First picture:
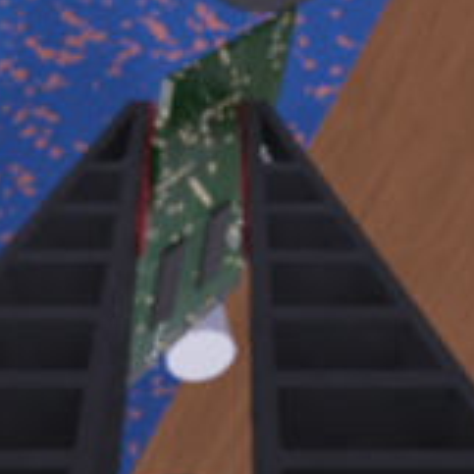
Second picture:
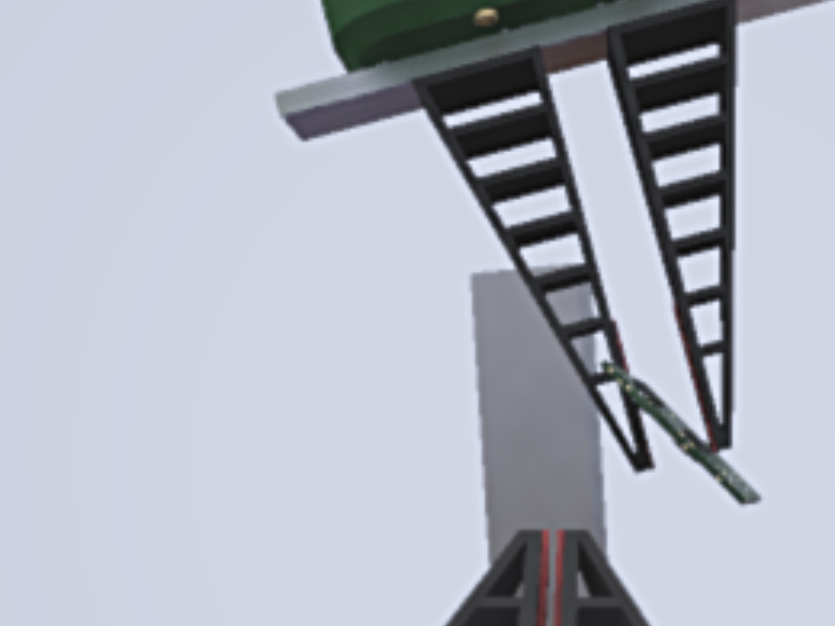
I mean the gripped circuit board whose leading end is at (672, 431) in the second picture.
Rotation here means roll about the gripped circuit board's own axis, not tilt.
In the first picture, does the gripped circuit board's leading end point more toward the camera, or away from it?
Away
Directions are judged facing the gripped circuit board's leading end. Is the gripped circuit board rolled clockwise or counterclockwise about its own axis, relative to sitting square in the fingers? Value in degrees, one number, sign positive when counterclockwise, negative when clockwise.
30
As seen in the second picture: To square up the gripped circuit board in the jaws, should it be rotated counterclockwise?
No
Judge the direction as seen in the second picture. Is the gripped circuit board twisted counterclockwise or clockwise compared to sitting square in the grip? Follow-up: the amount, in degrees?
Counterclockwise, 30 deg
